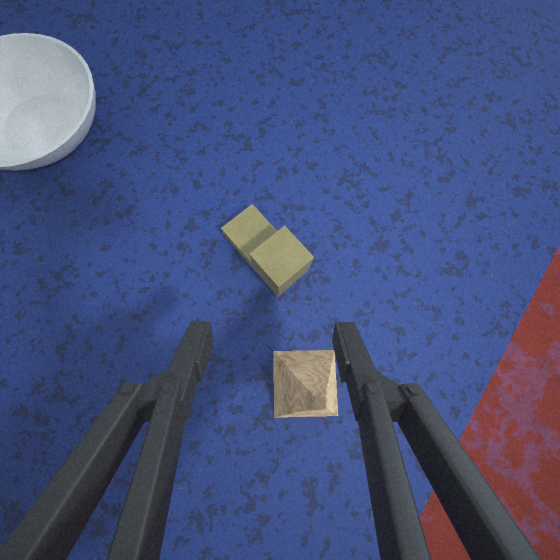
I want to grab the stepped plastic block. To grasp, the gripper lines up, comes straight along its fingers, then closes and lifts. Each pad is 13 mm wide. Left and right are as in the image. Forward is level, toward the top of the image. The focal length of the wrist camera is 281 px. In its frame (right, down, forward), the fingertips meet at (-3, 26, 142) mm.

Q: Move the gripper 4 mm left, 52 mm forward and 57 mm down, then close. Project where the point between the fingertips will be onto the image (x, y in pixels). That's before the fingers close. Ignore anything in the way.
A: (268, 262)

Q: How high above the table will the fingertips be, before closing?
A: 36 mm

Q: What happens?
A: A finger hits the stepped plastic block on the way in.

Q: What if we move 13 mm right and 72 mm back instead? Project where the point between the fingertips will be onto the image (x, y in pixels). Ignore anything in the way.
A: (302, 493)

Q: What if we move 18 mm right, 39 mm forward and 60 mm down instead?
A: (297, 280)

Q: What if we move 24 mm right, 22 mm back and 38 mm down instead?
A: (311, 370)

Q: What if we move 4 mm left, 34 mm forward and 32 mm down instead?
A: (267, 279)

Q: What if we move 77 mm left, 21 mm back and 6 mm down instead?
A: (120, 374)

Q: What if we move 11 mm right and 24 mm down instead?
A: (291, 332)

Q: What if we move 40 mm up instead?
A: (273, 327)
